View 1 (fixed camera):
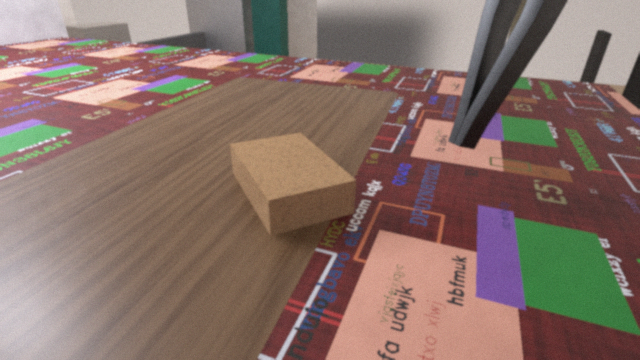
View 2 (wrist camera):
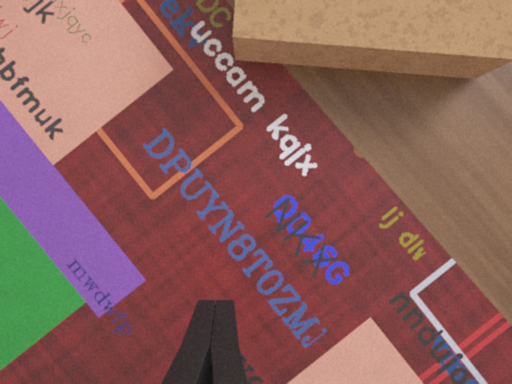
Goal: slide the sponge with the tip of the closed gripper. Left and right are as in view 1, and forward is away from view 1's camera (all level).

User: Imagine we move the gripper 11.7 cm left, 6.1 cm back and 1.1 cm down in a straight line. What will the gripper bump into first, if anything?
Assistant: The sponge
